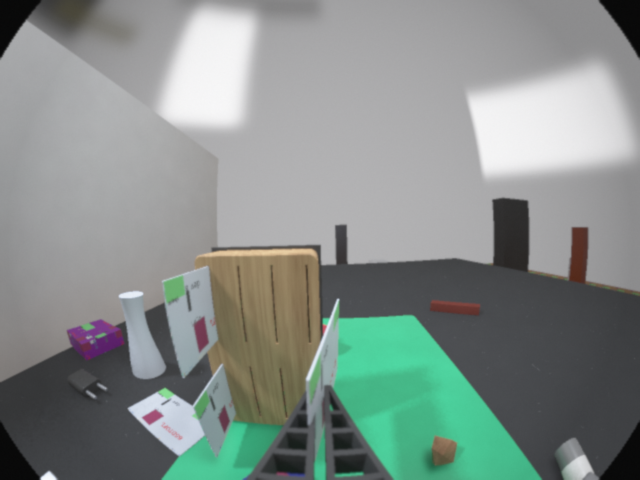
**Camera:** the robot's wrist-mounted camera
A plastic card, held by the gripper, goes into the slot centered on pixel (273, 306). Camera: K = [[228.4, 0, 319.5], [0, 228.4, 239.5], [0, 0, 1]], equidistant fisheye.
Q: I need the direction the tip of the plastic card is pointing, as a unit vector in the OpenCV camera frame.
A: [0.18, -0.04, 0.98]
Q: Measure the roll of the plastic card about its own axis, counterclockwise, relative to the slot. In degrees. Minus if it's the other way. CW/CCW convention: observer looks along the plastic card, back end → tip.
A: -1
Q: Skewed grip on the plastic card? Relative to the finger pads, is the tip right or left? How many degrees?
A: right, 10°
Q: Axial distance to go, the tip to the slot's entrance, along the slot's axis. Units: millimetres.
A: 0.3 mm
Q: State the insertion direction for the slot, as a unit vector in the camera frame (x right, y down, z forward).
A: [-0.02, -0.03, 1.00]
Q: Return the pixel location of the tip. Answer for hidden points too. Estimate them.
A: (337, 336)
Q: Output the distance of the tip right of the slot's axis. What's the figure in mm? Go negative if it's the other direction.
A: 43.7
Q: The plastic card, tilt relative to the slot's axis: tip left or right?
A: right
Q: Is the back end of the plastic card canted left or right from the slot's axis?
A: left
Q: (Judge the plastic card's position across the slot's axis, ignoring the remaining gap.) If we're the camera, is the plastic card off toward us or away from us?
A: away from us
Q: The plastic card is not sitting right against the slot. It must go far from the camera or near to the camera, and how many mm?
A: Near to the camera, by 17.0 mm.
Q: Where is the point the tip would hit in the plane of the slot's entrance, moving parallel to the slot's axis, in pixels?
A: (337, 336)
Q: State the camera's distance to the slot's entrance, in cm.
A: 15.2 cm
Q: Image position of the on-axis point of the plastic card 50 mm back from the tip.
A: (326, 380)
